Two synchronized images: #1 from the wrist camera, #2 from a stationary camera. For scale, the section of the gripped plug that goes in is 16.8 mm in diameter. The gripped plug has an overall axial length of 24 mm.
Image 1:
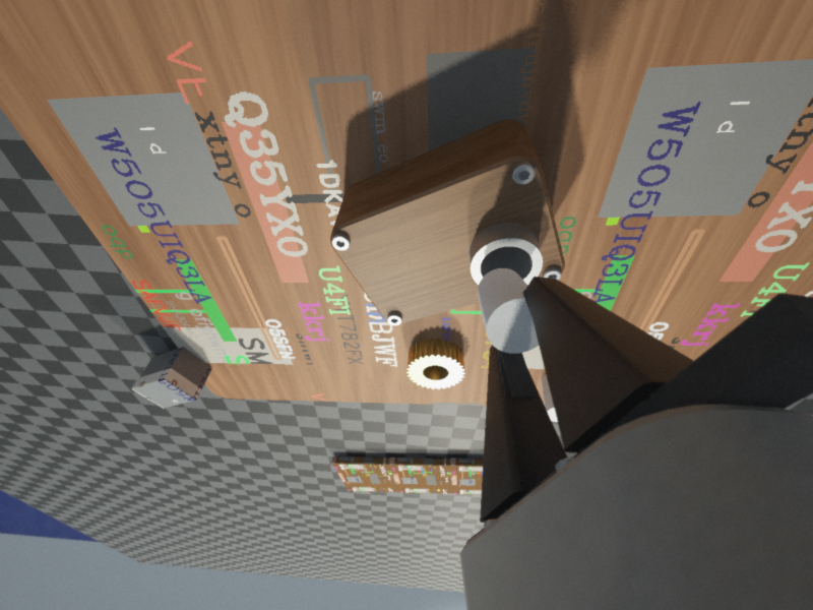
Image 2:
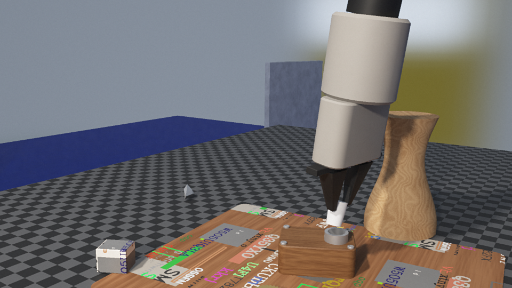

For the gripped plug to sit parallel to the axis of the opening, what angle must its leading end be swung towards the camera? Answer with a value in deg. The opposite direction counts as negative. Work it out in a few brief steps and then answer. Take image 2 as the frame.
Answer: If it were straight, the gripped plug would be seen about 69° from end-on
It's seen about 83° from end-on
Its back end leans 83 - 69 = 14° farther from the camera, so its leading end points closer to the camera
=> -14
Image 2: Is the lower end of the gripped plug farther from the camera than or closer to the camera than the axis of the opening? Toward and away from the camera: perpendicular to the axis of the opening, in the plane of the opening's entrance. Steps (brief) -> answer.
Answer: Image 2: leading end at (333, 224), opening at (336, 231)
Image 1: leading end at (500, 288), opening at (506, 267)
Let g be the gap along the axis, d the offset away from image 2's camera, and s the offset to the right in image 2
s ≈ -3.2 mm
In image 2 it looks 6.5 mm out along the axis: 0.93 g + 0.37 d = 6.5
In image 1 it looks 6.7 mm out along the axis: 0.65 g - 0.76 d - 0.06 s = 6.7
Solving: g = 7.8 mm, d = -1.9 mm
=> closer
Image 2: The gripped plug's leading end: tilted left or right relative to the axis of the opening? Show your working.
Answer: Leading end at (333, 224)
20 mm back along its center line: (337, 204)
If it were straight, that would be at (334, 205)
The difference has a component of 3.5 px right
At about 1.03 px/mm, that's 3.5 / 1.03 = 3.4 mm
Its back end leans asin(3.4 / 20) = 10° that way, so its leading end points left
=> left
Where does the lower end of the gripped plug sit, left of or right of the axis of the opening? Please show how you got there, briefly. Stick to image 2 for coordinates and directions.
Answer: Leading end at (333, 224), opening at (336, 231)
Gap along the axis ≈ 7.7 mm
Pushed straight in, it lands at (333, 232)
Its miss has a component of 3.3 px left
Scale that way ≈ 1.02 px/mm
Offset = 3.3 / 1.02 = 3.2 mm
=> left
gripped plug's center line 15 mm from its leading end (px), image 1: (511, 311)
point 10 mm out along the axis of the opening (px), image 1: (509, 287)
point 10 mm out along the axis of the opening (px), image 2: (336, 222)
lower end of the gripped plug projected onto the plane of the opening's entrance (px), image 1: (497, 273)
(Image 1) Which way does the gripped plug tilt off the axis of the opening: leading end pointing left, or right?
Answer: left
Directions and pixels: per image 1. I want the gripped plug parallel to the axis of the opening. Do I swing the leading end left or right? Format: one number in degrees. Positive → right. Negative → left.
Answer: +8
